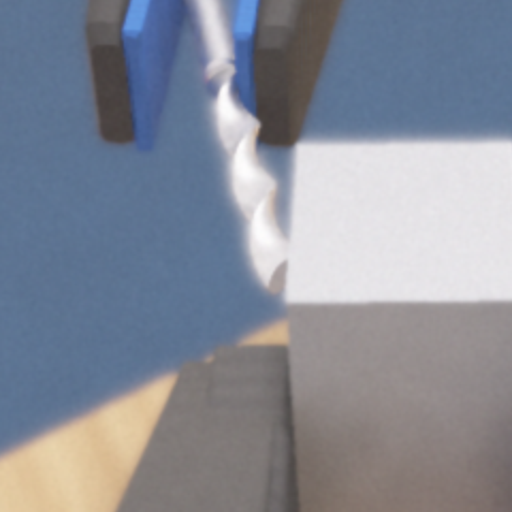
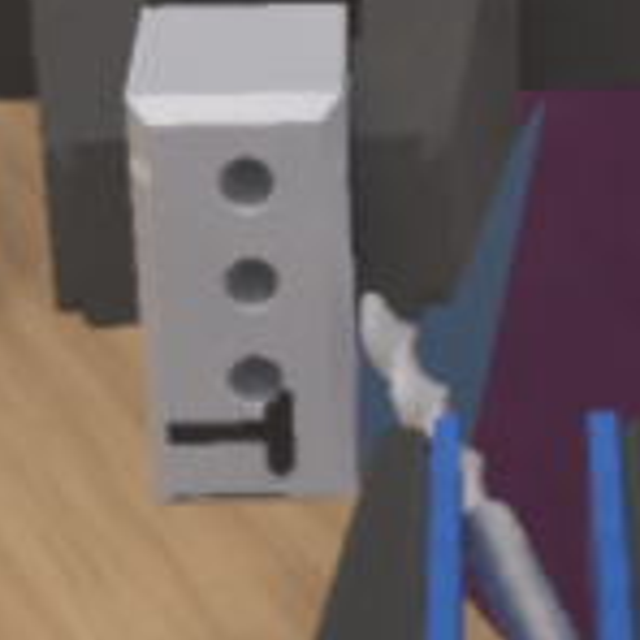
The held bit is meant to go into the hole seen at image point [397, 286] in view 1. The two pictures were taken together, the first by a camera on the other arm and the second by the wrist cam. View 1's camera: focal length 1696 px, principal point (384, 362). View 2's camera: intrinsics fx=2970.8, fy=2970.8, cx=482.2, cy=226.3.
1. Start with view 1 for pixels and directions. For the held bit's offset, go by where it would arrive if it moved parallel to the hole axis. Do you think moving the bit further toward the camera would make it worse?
No

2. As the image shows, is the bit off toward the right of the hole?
No

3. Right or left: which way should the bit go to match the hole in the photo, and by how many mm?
Right, 8.5 mm

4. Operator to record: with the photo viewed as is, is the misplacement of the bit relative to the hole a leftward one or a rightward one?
Leftward

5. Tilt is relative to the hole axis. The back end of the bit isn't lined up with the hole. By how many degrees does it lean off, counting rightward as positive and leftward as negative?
-13°
